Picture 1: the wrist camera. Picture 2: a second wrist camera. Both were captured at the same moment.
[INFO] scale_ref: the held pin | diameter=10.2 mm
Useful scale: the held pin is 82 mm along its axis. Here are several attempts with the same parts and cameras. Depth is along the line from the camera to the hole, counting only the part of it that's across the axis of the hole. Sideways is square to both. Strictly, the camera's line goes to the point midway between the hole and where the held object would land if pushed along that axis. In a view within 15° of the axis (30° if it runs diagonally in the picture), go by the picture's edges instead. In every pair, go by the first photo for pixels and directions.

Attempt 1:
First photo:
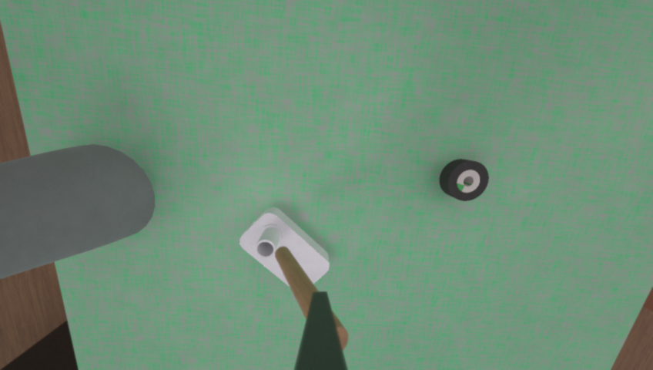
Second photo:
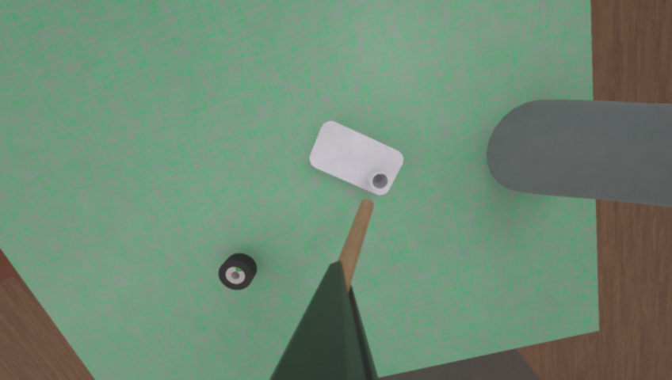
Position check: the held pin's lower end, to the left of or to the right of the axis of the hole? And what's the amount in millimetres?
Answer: Right, 13 mm
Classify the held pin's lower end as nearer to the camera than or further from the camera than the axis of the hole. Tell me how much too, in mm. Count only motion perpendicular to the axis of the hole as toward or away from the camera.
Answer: Nearer, 14 mm
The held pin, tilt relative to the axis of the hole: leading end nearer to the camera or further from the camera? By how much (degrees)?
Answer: Further, 16°
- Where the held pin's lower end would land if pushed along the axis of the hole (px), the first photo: x=286, y=239

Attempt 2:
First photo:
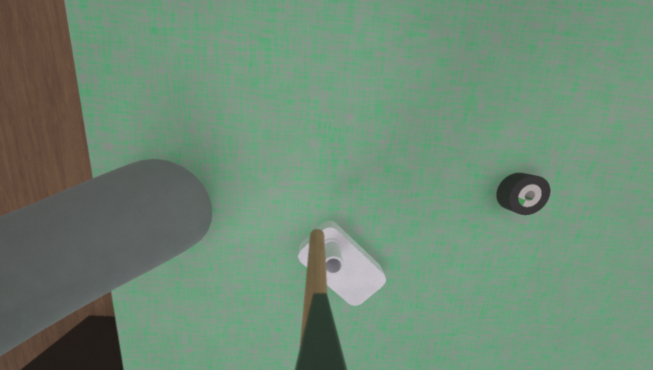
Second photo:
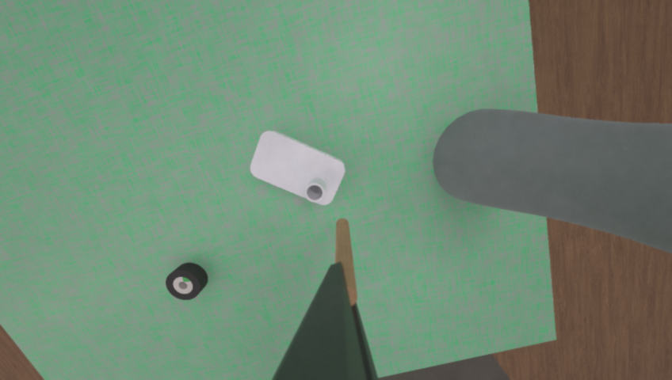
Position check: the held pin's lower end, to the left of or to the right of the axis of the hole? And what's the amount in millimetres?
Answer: Left, 11 mm
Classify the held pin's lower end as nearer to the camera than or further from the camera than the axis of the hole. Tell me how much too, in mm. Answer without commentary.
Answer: Nearer, 31 mm
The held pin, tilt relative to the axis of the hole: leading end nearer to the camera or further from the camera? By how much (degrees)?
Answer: 0°
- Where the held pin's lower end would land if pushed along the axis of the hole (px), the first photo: x=317, y=230

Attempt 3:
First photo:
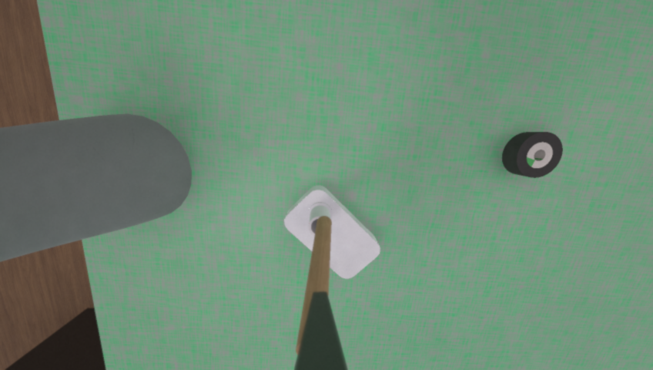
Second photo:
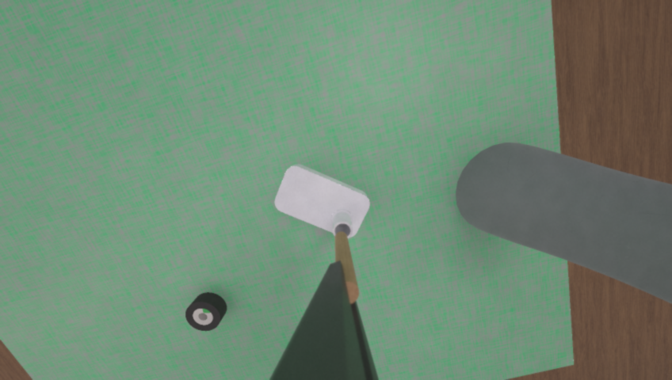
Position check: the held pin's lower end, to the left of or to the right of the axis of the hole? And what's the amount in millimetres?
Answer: Right, 3 mm
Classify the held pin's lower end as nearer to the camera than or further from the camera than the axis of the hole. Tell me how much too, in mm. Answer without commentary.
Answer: Nearer, 4 mm
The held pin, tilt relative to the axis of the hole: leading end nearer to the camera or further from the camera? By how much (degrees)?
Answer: Nearer, 8°
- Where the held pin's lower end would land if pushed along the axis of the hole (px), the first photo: x=324, y=221
